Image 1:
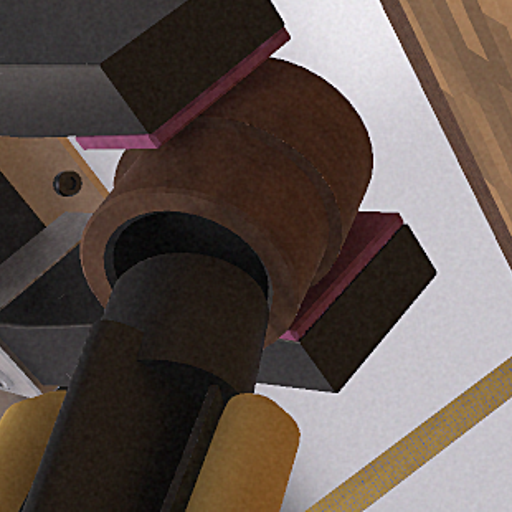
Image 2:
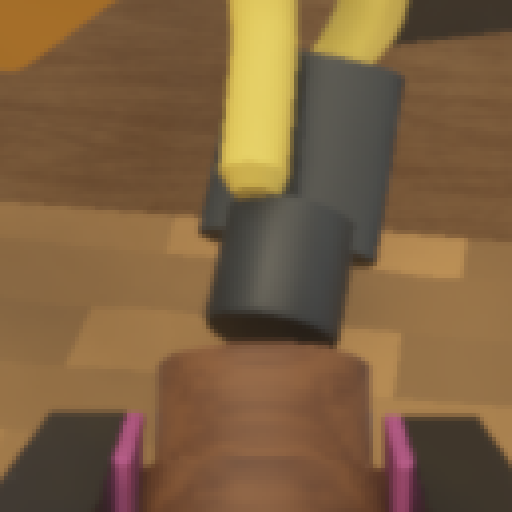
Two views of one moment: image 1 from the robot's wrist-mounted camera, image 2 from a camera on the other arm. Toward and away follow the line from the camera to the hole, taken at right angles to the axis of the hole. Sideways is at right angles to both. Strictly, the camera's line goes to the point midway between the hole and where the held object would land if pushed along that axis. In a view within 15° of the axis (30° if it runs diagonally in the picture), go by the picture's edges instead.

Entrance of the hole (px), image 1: (188, 279)
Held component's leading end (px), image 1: (192, 303)
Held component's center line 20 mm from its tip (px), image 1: (142, 482)
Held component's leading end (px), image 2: (271, 335)
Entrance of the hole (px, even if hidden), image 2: (264, 365)
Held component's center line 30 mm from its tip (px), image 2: (316, 89)
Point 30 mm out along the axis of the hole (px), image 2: (267, 98)
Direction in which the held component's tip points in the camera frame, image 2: [-0.18, 0.85, -0.50]
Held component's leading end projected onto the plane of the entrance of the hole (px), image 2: (270, 368)
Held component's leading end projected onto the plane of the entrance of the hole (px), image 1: (206, 280)

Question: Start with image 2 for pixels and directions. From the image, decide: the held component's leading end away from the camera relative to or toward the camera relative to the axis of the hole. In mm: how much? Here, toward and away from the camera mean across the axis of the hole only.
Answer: Away, 2 mm

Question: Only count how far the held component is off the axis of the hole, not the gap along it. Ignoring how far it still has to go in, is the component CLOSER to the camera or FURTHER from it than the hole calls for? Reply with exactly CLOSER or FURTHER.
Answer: FURTHER

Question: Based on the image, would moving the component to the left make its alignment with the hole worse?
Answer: No

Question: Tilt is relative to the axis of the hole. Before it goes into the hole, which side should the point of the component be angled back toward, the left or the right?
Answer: It should be angled back toward the right.

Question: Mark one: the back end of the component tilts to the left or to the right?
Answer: right

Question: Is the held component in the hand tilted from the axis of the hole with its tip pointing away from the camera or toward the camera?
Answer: Toward

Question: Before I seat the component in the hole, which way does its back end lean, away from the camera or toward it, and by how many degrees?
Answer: Away from the camera, by 5.8 degrees.

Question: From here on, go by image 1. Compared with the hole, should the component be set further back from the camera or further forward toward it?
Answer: Further back

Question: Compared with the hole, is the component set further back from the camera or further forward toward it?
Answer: Further forward

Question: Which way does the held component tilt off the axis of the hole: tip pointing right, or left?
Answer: Left

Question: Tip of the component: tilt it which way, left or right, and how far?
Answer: 11.2° to the right
